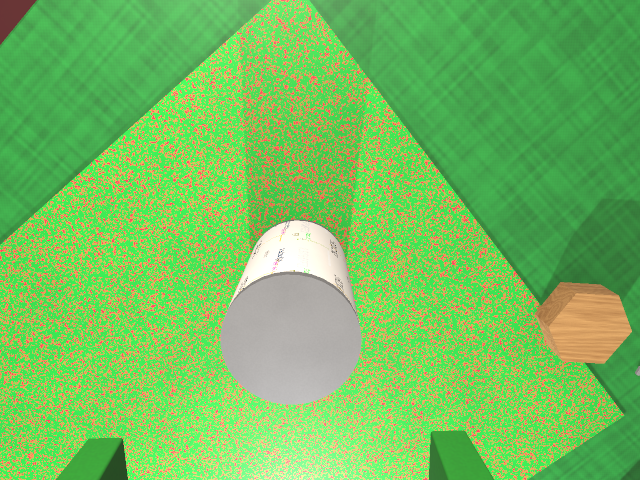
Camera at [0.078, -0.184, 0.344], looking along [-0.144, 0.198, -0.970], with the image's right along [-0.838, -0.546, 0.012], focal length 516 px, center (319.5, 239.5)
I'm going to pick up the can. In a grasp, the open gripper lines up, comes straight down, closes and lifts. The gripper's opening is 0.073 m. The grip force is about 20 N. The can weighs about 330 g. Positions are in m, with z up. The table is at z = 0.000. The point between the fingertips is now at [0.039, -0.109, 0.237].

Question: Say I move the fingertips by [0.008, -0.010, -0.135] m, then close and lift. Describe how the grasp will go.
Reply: It slips out as the fingers close.
